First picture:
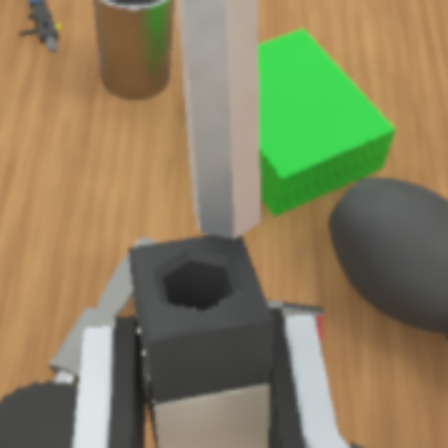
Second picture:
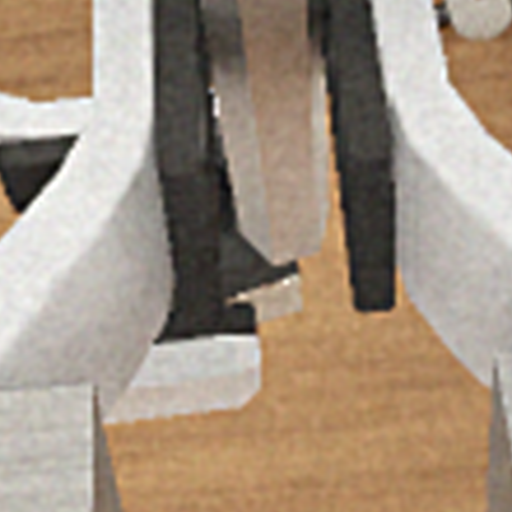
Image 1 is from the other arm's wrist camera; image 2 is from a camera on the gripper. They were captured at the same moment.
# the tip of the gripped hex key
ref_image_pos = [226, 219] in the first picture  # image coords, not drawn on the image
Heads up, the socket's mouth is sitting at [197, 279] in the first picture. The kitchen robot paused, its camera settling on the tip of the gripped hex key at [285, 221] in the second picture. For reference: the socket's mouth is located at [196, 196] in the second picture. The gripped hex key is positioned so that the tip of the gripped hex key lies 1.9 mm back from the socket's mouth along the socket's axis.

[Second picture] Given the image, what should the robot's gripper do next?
Move the gripped hex key 7.0 mm left and 4.0 mm to the far side. Then guide it straight in.
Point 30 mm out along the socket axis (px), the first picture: [185, 19]
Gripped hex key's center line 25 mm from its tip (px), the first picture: [217, 12]
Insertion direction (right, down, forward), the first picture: [0.02, 0.78, 0.62]
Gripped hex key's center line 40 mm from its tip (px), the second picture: [264, 33]
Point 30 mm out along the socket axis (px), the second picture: [165, 73]
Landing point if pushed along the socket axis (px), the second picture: [286, 227]
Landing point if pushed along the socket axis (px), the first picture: [226, 232]
